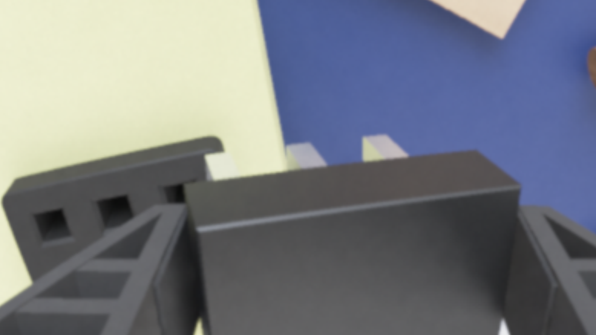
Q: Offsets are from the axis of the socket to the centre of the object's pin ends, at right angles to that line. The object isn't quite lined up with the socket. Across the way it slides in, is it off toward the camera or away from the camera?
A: toward

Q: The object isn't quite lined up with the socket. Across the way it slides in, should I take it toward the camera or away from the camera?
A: away

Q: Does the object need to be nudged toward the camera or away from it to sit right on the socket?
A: Away from it

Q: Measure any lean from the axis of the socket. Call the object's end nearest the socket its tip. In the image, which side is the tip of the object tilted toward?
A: Left

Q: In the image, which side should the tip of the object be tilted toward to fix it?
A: Right

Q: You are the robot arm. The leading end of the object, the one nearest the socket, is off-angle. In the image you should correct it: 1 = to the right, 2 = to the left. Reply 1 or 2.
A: 1

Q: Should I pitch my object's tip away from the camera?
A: No.

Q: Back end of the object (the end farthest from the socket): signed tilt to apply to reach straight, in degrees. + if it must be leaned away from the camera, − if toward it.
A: 2°

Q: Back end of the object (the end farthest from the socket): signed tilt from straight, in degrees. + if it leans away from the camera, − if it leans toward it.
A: -2°

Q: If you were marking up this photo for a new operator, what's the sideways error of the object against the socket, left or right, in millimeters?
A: Right, 27.1 mm

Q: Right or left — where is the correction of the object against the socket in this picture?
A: Left

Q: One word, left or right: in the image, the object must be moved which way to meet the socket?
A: left

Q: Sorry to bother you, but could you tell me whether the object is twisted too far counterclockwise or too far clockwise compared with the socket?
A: Clockwise

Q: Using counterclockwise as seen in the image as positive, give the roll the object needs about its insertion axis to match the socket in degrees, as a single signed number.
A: 8
